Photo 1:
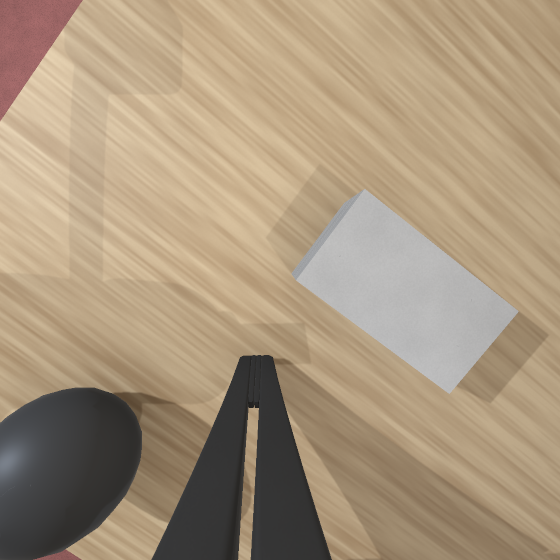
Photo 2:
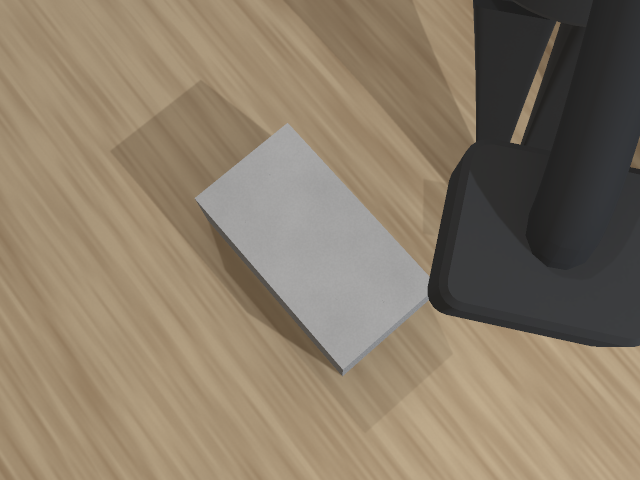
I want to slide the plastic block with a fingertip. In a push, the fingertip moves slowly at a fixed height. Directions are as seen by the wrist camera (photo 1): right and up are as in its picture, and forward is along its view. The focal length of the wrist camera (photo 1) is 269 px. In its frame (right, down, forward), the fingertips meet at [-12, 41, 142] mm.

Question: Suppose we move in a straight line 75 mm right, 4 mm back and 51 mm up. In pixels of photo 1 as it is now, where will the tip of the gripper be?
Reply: [401, 261]

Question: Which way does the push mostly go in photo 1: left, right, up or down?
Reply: right

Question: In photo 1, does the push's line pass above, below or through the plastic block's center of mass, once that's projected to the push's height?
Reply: Above it

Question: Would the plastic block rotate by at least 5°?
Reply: Yes.

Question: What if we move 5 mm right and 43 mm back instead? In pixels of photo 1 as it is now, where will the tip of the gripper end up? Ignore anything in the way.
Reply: [260, 392]

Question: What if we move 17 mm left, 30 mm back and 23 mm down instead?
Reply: [210, 434]
